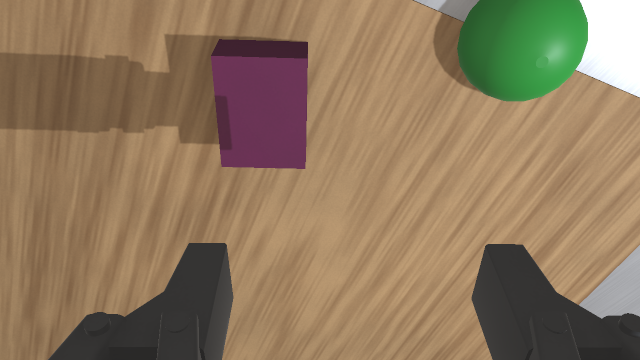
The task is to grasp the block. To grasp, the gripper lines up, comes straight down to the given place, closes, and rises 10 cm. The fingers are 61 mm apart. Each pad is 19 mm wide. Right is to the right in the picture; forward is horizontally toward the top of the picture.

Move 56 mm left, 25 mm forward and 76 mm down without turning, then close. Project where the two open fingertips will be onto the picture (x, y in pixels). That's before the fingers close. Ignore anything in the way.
(90, 61) and (268, 63)

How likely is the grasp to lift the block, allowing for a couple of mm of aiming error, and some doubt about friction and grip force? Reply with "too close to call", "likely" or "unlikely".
unlikely
